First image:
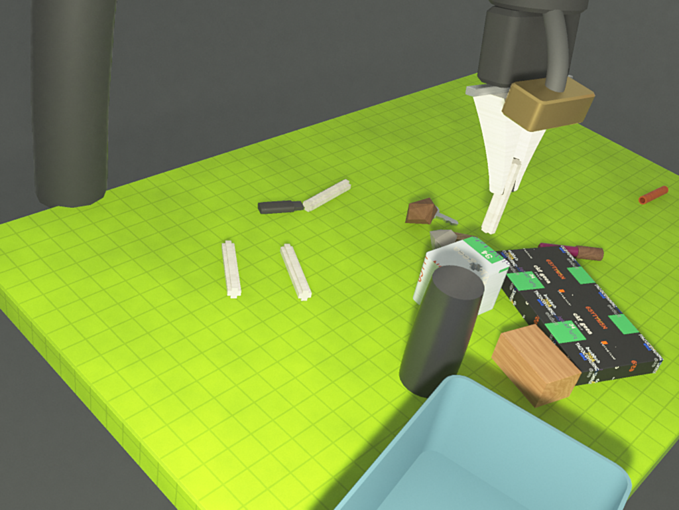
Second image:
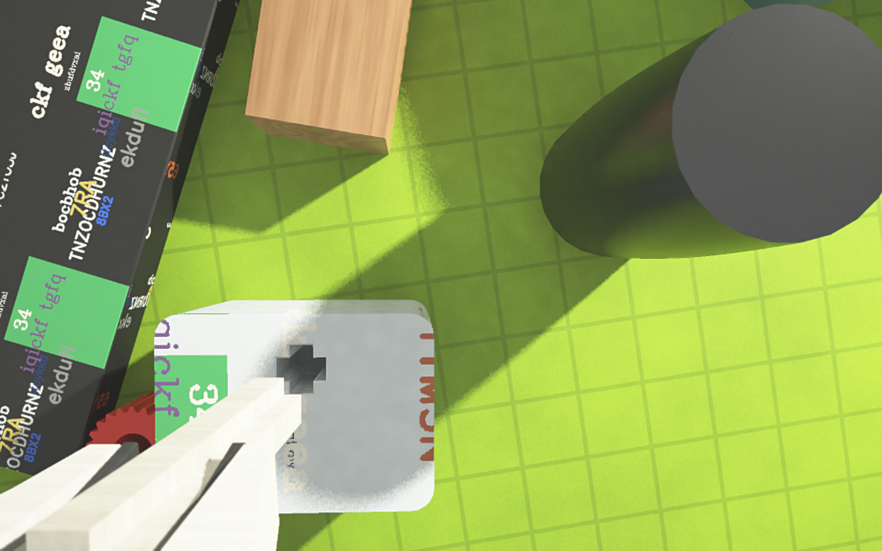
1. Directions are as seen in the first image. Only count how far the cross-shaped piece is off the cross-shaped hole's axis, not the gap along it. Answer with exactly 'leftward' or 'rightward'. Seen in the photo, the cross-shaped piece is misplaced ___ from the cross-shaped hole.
leftward

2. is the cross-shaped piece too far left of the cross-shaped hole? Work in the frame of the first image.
yes

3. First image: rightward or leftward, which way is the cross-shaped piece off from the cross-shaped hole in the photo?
leftward

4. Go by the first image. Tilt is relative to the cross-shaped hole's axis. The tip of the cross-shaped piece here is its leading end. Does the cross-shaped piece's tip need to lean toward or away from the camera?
It needs to lean away from the camera.

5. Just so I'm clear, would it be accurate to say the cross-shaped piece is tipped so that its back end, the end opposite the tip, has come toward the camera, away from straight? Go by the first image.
No

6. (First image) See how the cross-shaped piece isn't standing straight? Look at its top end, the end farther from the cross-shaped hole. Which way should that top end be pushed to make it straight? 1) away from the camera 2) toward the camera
2
